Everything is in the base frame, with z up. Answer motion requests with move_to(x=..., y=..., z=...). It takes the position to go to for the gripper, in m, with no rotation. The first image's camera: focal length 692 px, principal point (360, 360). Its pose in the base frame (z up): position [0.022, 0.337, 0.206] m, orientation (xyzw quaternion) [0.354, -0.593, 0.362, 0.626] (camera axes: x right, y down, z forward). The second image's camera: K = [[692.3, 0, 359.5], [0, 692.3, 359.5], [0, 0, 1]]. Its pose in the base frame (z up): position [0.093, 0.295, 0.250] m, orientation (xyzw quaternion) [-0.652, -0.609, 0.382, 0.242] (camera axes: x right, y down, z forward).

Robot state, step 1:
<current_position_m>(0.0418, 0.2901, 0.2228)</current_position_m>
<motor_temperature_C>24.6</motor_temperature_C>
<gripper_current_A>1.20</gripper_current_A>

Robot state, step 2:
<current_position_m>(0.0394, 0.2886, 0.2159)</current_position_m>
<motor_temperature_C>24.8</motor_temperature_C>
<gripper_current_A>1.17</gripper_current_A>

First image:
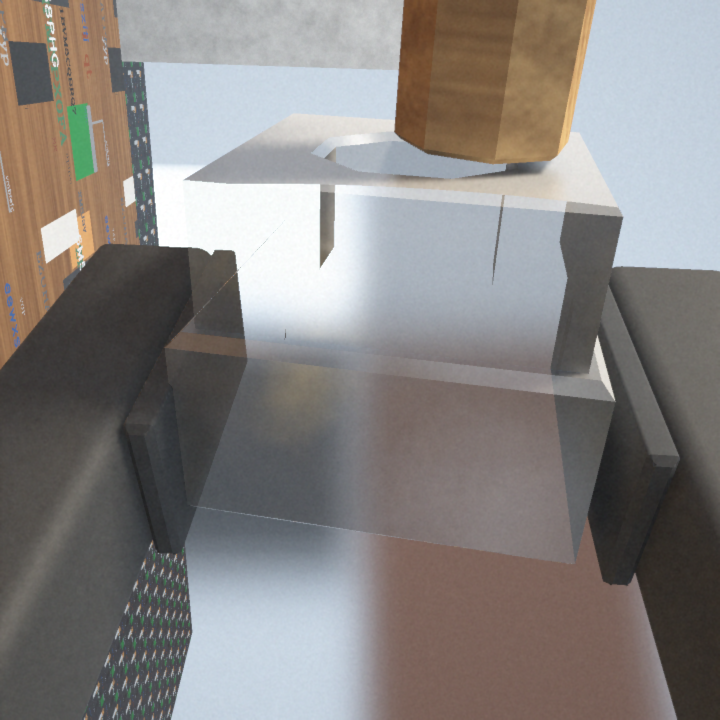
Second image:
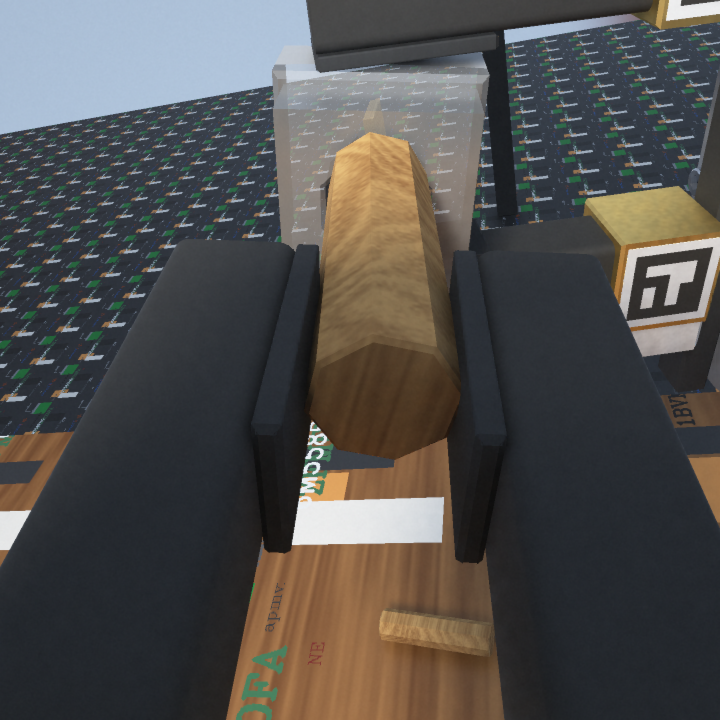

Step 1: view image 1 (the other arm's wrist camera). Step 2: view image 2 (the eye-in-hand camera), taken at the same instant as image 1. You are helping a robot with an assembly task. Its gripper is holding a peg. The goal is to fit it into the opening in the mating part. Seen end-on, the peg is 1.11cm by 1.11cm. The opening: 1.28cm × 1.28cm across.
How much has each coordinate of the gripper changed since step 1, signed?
(-0.0024, -0.0015, -0.0069)
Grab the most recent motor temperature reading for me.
24.8 C
